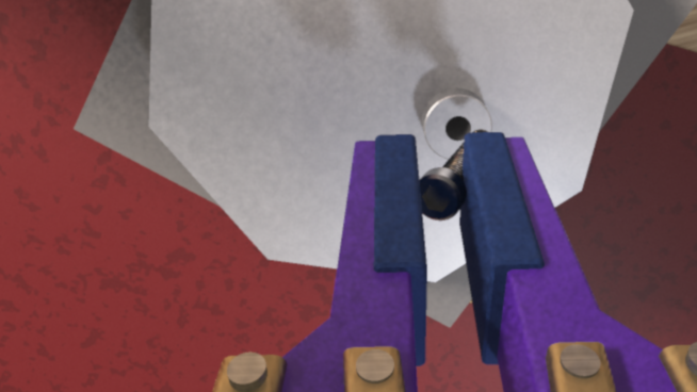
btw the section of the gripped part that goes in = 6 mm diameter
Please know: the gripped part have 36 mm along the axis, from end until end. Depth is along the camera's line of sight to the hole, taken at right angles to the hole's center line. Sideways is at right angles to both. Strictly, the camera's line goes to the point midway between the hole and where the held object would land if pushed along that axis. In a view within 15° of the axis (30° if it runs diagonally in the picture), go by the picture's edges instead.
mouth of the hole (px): (458, 128)
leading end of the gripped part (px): (481, 140)
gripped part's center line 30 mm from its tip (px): (444, 187)
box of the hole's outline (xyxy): [445, 116, 471, 140]
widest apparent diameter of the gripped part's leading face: 25 px
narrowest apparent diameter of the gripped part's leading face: 23 px
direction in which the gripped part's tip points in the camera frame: [0.36, -0.35, 0.86]
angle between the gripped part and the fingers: 25.4 degrees
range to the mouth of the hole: 15.6 cm
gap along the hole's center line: 9.9 mm
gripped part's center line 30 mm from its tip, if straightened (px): (504, 188)
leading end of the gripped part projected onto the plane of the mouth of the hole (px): (475, 128)

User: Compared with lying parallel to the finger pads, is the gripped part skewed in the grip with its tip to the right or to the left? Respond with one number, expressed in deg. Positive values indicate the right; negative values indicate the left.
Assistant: +21.5

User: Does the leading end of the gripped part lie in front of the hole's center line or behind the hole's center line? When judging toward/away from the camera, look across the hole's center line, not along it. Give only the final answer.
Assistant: behind

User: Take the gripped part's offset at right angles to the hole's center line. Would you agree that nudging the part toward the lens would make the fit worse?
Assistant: No

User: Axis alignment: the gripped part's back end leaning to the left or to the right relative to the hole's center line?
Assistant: left
